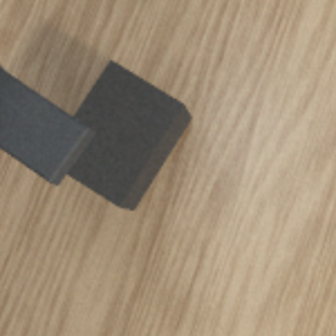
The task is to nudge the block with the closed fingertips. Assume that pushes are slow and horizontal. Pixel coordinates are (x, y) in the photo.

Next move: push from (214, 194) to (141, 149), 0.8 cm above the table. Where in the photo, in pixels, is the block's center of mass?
(122, 137)

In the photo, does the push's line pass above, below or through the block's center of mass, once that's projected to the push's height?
Through it

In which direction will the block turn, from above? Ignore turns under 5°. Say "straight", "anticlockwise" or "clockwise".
straight
